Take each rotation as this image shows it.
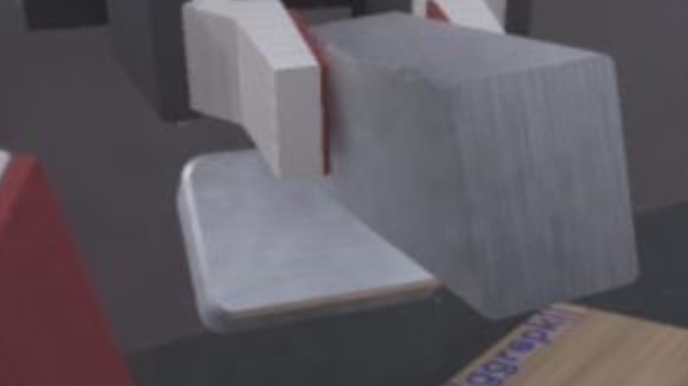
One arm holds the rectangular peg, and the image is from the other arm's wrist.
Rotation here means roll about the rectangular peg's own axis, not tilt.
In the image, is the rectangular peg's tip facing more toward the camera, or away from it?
toward
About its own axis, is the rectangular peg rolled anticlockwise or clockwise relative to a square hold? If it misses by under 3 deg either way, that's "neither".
anticlockwise
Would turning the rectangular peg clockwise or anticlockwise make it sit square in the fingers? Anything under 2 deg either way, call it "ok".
clockwise
